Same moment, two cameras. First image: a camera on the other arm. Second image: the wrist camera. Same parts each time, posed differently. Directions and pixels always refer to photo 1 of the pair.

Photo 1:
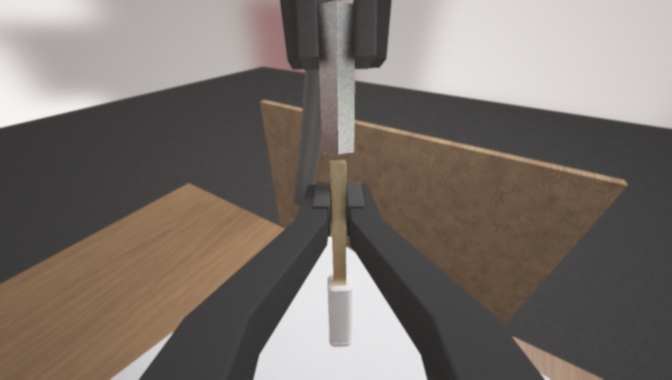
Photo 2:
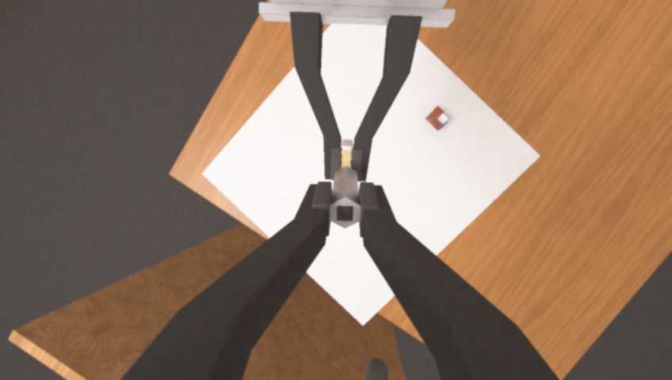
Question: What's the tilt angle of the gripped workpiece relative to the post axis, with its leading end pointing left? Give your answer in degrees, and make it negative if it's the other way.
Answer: 0

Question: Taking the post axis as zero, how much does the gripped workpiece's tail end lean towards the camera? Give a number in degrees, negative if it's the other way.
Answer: 0

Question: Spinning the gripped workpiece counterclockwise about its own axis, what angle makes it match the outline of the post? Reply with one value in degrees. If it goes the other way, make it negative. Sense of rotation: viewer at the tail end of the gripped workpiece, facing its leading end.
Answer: 0
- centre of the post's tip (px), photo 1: x=337, y=161
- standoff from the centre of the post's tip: 0.0043 m

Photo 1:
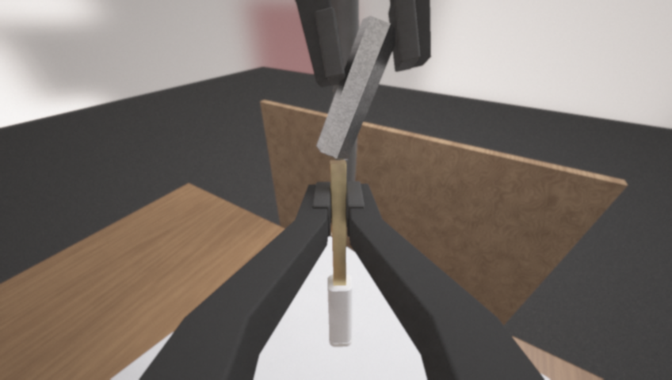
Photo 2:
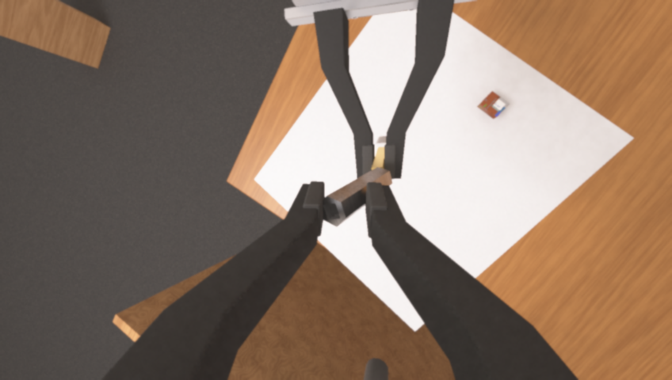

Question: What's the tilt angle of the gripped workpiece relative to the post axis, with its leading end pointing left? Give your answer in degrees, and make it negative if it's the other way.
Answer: 22

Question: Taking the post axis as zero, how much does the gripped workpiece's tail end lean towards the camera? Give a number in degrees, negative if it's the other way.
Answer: 0

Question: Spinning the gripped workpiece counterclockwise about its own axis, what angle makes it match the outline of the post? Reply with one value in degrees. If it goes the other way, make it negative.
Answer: -15
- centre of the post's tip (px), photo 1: x=337, y=161
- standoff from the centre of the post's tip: 0.0031 m

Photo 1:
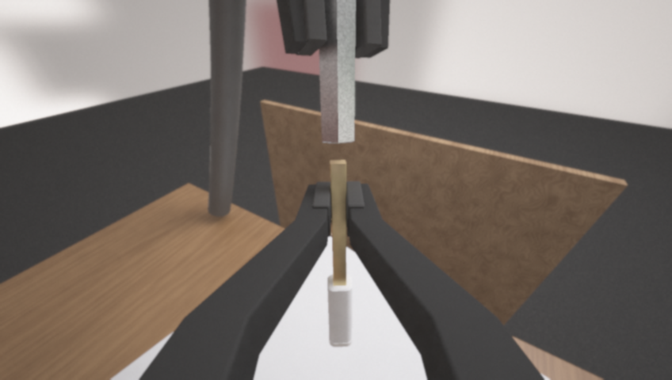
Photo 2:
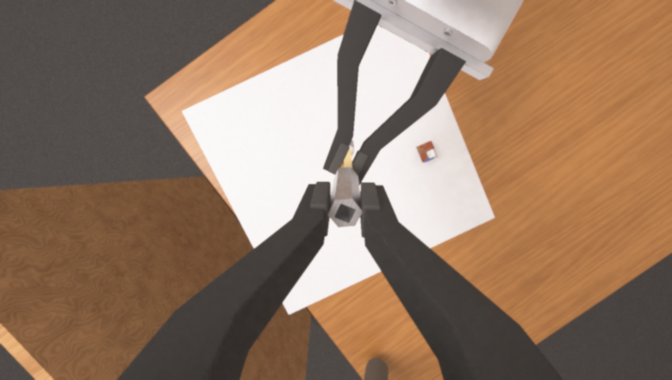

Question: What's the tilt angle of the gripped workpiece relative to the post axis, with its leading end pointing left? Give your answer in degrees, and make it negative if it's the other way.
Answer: 0

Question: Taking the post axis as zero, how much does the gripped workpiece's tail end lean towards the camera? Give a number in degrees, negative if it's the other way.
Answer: 0

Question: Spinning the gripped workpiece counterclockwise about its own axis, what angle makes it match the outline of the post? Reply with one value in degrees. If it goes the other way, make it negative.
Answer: 0
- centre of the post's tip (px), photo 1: x=337, y=161
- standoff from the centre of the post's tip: 0.0085 m

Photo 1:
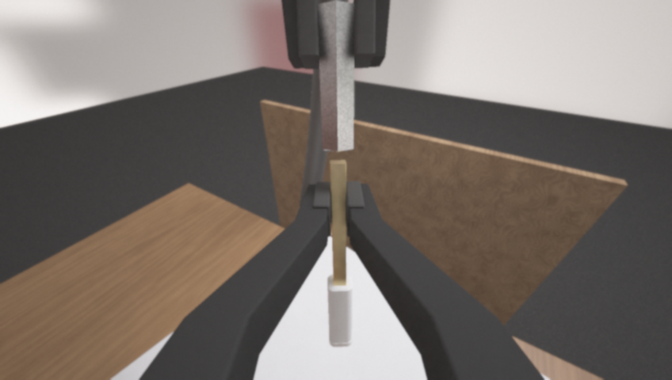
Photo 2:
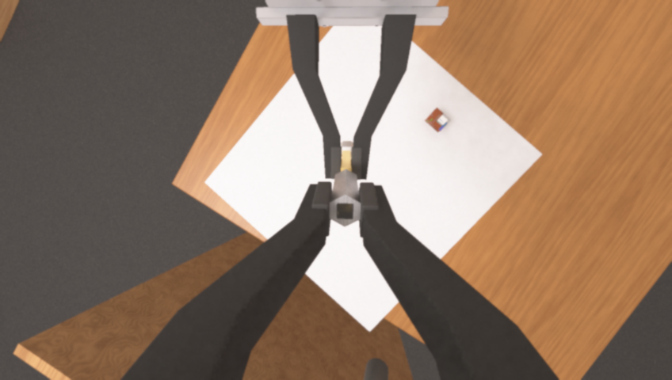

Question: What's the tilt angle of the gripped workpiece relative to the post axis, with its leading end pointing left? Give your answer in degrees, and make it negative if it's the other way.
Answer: 0

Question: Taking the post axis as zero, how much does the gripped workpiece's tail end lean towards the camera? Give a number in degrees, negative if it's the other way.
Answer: 2

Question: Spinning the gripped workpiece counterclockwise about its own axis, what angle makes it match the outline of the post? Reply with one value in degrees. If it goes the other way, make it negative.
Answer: 2
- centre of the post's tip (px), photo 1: x=337, y=161
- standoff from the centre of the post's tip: 0.0051 m
